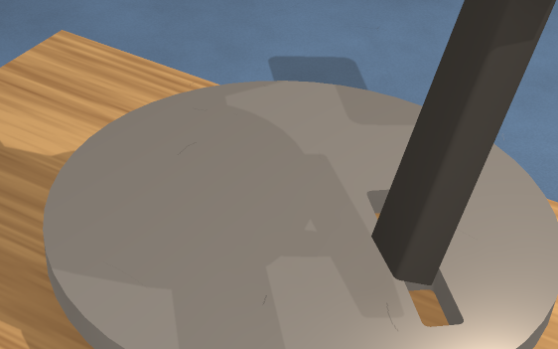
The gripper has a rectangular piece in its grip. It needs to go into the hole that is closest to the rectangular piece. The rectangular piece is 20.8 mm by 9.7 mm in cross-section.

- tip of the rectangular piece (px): (400, 259)
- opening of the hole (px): (431, 295)
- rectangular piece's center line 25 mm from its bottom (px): (440, 163)
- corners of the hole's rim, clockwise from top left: (398, 268), (437, 265), (465, 323), (424, 327)
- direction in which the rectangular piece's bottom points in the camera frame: [-0.27, 0.84, 0.46]
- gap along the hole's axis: 12 mm
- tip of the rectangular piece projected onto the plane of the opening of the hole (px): (393, 296)
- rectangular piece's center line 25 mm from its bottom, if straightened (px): (417, 170)
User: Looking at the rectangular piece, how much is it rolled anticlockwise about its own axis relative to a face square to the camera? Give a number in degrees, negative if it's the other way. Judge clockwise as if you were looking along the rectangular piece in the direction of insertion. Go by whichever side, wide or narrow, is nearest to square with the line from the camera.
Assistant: +27
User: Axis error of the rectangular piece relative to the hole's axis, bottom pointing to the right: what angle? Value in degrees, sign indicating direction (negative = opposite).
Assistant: -11
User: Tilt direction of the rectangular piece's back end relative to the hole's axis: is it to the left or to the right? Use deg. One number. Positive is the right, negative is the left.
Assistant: +11
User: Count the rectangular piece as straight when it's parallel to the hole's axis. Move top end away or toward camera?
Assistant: toward
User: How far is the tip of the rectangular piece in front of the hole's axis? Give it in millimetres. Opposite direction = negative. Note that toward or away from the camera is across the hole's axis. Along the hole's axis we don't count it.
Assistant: +3
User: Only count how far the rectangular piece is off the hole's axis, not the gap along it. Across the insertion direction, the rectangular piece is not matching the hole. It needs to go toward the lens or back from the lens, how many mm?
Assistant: Back from the lens, 3 mm.
